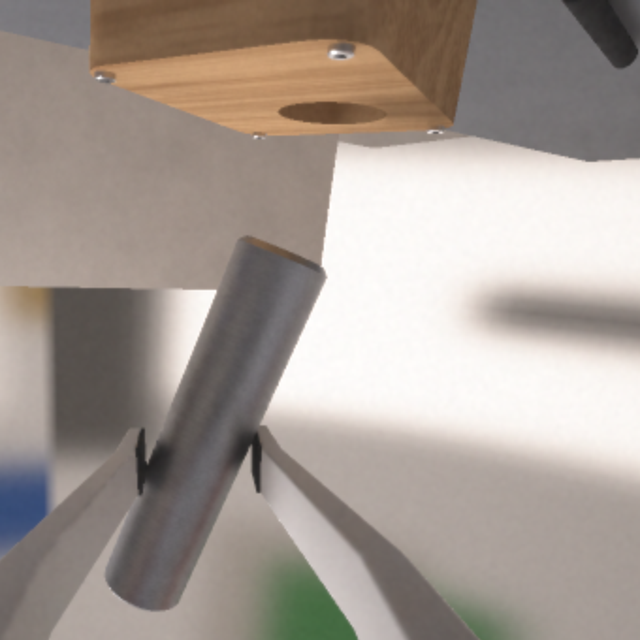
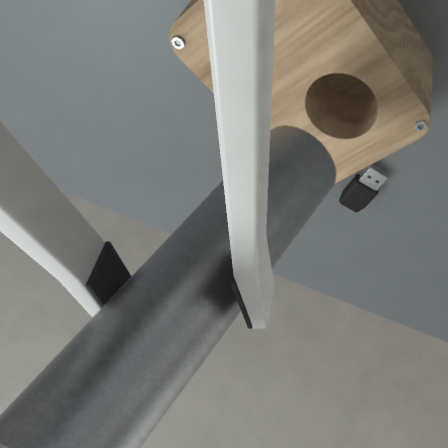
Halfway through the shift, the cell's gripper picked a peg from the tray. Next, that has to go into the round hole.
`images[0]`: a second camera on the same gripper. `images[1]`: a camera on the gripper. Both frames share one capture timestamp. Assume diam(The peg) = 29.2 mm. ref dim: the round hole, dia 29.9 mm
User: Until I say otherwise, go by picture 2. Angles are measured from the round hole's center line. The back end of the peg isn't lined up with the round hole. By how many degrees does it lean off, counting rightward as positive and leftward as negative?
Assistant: -17°
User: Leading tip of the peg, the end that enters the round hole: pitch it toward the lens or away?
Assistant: Away
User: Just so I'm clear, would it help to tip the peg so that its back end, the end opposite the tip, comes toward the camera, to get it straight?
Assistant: Yes
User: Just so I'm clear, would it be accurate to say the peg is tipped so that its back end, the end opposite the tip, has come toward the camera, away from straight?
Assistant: No
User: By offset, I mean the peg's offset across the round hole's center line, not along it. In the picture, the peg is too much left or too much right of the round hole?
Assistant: Too much left
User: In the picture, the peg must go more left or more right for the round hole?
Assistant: More right
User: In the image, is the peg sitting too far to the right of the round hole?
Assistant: No
